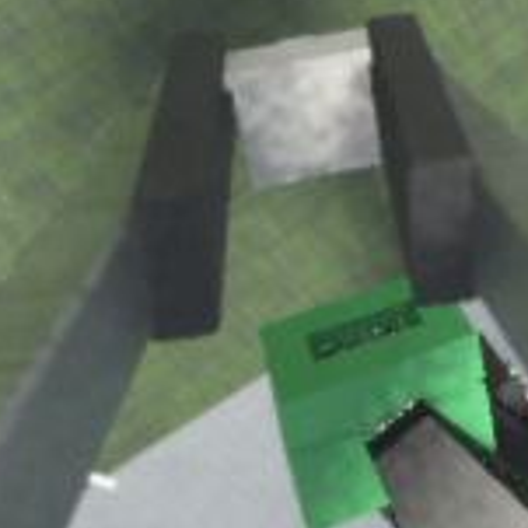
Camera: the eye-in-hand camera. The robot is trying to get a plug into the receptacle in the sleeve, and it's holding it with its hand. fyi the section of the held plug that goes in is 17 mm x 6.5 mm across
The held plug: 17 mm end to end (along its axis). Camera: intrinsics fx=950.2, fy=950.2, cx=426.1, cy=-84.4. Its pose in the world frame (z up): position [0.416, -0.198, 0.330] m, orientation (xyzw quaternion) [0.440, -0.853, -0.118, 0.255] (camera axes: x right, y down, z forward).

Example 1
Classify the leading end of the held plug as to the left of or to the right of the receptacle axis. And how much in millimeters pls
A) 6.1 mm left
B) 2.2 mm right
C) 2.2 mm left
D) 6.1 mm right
C
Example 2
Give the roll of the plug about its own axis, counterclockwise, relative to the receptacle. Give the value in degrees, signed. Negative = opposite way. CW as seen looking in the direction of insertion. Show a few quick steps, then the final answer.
Across its leading end, its midline runs from [254, 176] to [380, 151]
Matched to the receptacle, that would run from [254, 183] to [377, 145]
So it's rolled about 11° clockwise
So: -11
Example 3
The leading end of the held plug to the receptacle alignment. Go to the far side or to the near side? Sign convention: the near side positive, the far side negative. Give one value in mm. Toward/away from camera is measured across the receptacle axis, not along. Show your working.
Leading end at [317, 164], receptacle at [364, 329]
Gap along the axis ≈ 33.4 mm
Pushed straight in, it lands at [357, 378]
Its miss has a component of 46.1 px to the near side
Scale that way ≈ 4.37 px/mm
Offset = 46.1 / 4.37 = 10.5 mm
So: -10.5
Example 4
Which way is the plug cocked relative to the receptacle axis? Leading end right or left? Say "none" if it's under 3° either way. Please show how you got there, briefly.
Leading end at [317, 164]
10 mm back along its center line: [304, 97]
If it were straight, that would be at [304, 94]
The difference has a component of 0.0 px right
At about 7.72 px/mm, that's 0.0 / 7.72 = 0.0 mm
Its rear end leans asin(0.0 / 10) = 0° that way
So: none
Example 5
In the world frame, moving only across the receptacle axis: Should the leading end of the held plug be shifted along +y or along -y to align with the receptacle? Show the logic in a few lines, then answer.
Move right ≈ 2.2 mm, along [-0.43, -0.90, 0.12]
Move to the far side ≈ 10.6 mm, along [-0.30, 0.02, -0.95]
y: 2.2 × -0.9 + 10.6 × 0.02 = -1.8 mm
So: -y
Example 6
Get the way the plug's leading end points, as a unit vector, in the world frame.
[-0.87, 0.44, 0.21]
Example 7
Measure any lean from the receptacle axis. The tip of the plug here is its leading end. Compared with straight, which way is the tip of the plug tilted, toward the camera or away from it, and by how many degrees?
Away from the camera, 4°
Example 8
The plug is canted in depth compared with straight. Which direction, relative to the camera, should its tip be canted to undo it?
Toward the camera
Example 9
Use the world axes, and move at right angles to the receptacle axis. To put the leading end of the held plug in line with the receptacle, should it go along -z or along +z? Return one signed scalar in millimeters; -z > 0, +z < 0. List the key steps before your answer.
Move right ≈ 2.2 mm, along [-0.43, -0.90, 0.12]
Move to the far side ≈ 10.6 mm, along [-0.30, 0.02, -0.95]
z: 2.2 × 0.12 + 10.6 × -0.95 = -9.8 mm
So: 9.8
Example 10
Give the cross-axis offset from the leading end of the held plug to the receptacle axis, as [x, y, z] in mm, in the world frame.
[-4.1, -1.8, -9.8]
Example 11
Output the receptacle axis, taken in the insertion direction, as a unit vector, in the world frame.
[-0.85, 0.44, 0.28]
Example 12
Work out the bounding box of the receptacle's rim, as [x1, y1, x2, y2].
[304, 299, 424, 362]
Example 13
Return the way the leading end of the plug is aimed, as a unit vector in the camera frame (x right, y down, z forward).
[0.13, 0.95, 0.28]
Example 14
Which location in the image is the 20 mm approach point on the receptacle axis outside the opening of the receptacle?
[342, 211]
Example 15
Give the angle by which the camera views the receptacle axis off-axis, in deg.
55°
